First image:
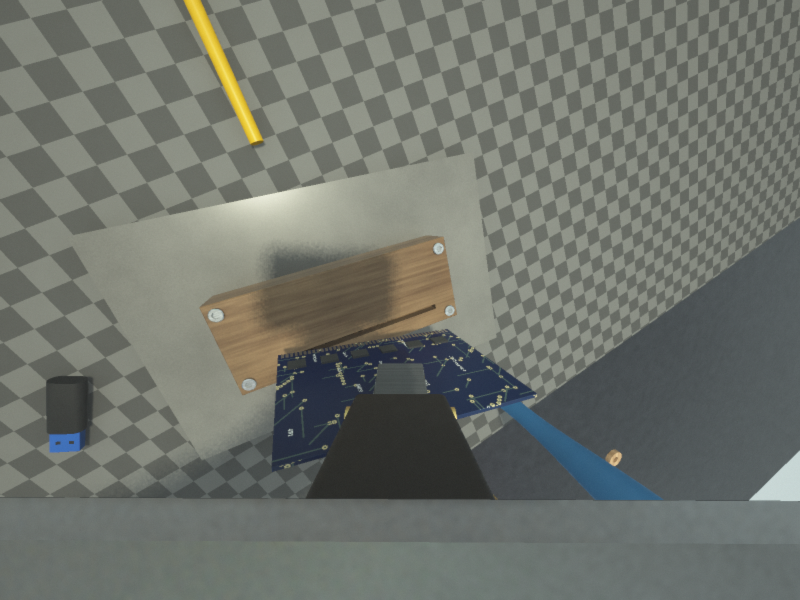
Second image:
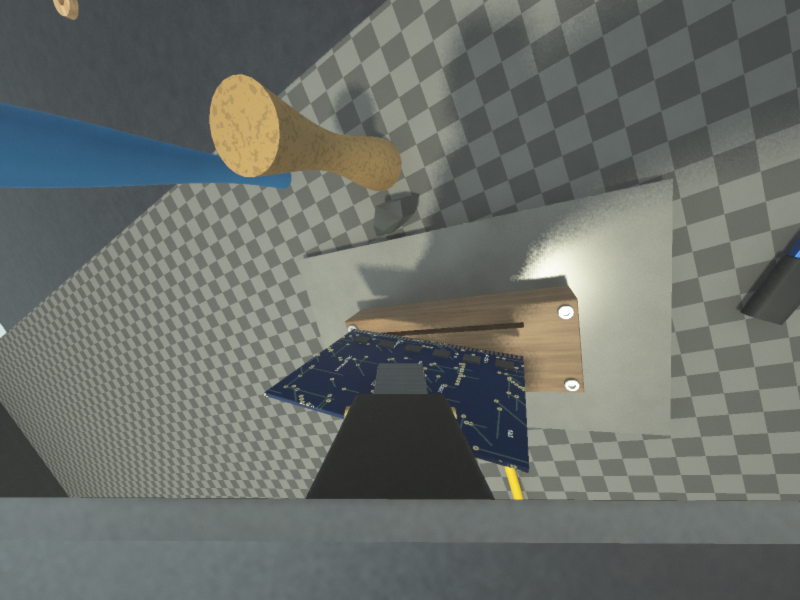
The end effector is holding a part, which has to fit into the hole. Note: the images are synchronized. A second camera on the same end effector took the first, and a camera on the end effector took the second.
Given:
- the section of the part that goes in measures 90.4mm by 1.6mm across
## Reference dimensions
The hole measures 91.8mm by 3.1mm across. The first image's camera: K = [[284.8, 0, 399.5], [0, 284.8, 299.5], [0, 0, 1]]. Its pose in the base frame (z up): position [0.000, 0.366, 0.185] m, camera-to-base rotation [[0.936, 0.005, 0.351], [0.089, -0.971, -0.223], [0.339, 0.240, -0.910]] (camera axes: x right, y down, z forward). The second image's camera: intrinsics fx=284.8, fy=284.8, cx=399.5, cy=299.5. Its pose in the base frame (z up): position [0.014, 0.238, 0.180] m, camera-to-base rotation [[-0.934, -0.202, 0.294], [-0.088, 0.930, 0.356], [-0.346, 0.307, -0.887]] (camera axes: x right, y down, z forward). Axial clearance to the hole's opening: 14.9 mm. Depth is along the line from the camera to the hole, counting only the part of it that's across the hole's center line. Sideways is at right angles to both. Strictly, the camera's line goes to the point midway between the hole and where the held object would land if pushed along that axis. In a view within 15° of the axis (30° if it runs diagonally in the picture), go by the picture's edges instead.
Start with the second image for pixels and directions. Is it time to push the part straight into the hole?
No. Roll the part 12.9° counterclockwise, as seen from its tail end. Then slide it straight in.
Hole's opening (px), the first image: (364, 331)
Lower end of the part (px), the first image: (371, 341)
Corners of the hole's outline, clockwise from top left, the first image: (283, 358), (433, 304), (434, 309), (285, 363)
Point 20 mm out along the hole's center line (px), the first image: (373, 345)
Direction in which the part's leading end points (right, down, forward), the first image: [-0.36, -0.27, 0.89]
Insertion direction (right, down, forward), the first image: [-0.34, -0.24, 0.91]
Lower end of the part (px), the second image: (429, 342)
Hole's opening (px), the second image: (436, 331)
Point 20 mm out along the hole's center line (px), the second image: (427, 346)
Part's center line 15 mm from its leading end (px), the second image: (421, 354)
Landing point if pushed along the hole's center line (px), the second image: (436, 330)
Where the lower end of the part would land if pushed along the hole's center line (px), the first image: (364, 332)
